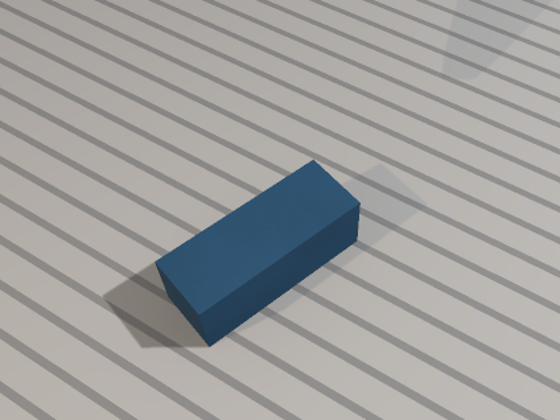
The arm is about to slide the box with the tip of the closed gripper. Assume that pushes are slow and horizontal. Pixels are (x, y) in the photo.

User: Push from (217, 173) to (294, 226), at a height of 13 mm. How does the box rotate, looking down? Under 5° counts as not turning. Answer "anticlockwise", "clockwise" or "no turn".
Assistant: clockwise

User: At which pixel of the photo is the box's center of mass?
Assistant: (263, 250)

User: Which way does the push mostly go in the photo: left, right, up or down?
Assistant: right
